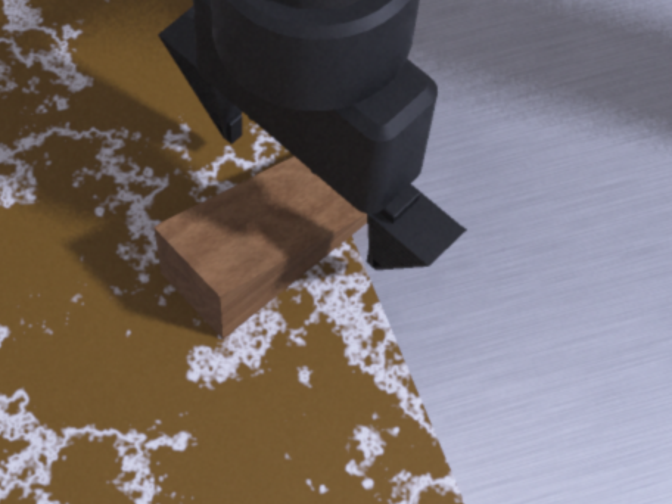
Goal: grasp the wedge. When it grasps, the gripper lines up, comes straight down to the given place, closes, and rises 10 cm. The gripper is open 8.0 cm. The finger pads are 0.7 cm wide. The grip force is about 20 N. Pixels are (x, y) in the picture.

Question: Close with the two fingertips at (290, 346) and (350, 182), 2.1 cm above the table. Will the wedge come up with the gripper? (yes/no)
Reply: no
